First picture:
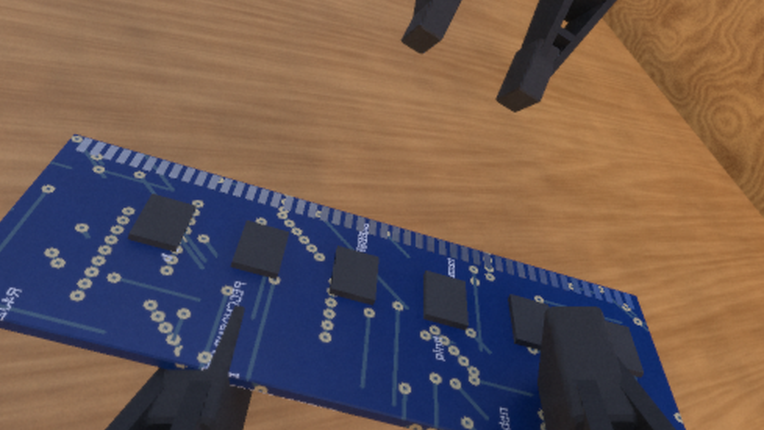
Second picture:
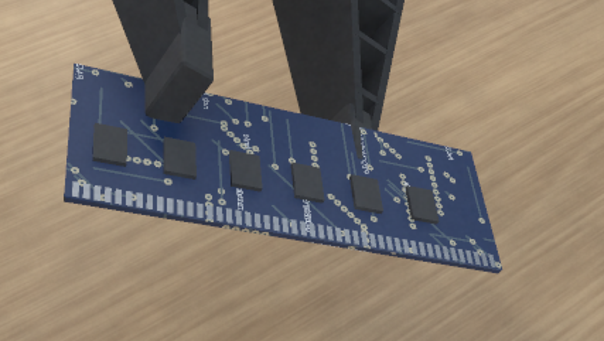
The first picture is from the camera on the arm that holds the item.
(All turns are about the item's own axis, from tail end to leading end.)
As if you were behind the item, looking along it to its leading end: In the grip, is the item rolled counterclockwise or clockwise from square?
Clockwise
